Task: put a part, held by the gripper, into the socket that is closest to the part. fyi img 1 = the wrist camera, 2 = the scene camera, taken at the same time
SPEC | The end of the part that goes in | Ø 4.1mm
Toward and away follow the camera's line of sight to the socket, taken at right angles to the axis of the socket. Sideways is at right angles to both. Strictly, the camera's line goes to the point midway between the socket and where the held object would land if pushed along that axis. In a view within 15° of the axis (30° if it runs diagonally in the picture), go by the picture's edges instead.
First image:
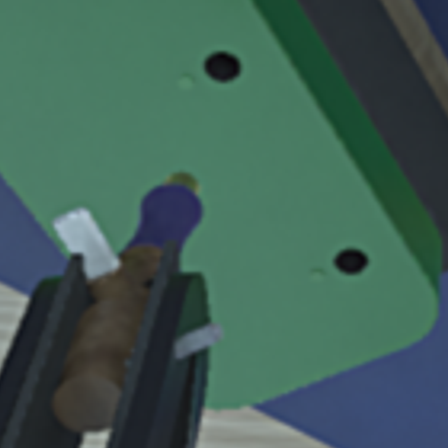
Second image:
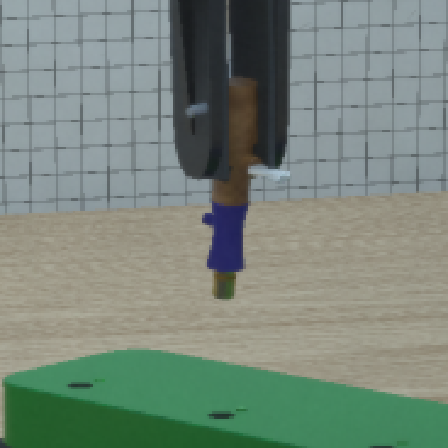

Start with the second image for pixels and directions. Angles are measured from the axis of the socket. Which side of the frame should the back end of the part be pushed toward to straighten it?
Left
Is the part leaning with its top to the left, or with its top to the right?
Top to the right
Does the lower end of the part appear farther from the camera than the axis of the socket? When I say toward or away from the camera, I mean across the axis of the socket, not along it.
Yes
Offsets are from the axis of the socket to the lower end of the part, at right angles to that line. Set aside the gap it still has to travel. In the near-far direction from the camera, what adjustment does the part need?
Move it nearer the camera.
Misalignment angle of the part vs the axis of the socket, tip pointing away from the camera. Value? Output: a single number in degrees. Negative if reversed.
8
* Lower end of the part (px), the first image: (182, 184)
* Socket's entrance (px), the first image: (222, 67)
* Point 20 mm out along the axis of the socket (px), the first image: (194, 162)
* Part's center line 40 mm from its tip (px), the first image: (89, 404)
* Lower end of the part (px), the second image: (223, 296)
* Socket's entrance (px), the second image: (221, 415)
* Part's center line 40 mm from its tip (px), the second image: (239, 82)
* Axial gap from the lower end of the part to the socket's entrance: 21.7 mm
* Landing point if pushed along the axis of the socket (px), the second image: (223, 412)
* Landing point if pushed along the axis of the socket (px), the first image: (214, 79)
